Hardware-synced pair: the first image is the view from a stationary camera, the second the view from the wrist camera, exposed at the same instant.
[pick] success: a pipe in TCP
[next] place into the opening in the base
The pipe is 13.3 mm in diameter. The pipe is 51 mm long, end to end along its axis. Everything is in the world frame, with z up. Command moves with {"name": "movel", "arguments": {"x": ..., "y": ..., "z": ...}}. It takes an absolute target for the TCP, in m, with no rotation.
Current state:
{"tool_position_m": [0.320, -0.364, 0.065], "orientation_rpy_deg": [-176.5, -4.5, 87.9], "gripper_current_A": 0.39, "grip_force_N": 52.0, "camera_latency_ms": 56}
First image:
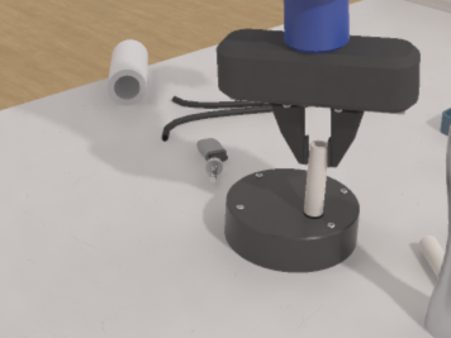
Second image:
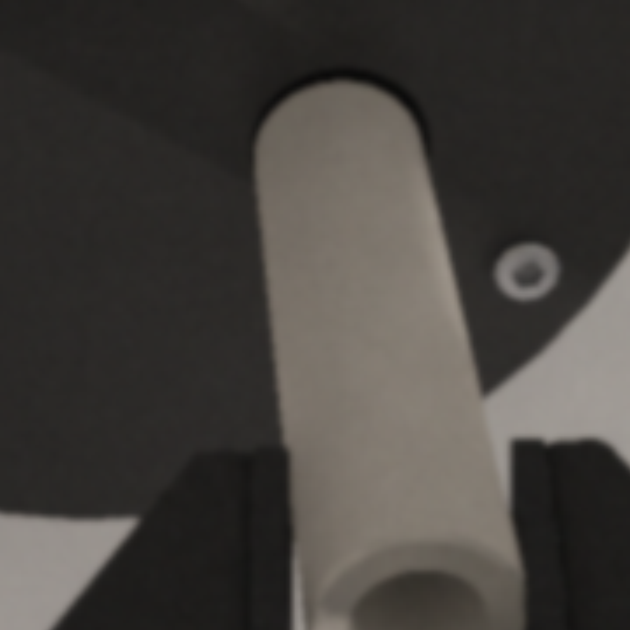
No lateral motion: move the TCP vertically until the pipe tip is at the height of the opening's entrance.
{"name": "movel", "arguments": {"x": 0.320, "y": -0.364, "z": 0.064}}

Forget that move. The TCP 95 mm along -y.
{"name": "movel", "arguments": {"x": 0.320, "y": -0.459, "z": 0.065}}
